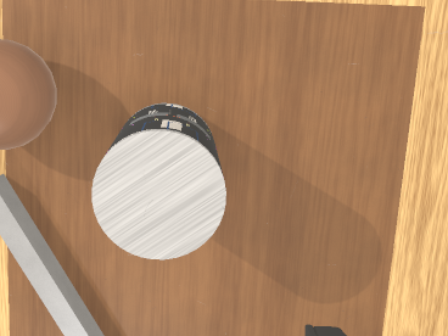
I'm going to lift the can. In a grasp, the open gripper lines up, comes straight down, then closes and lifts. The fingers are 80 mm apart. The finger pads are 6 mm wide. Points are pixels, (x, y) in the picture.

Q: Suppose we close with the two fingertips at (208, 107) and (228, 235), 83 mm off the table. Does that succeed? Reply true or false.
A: false
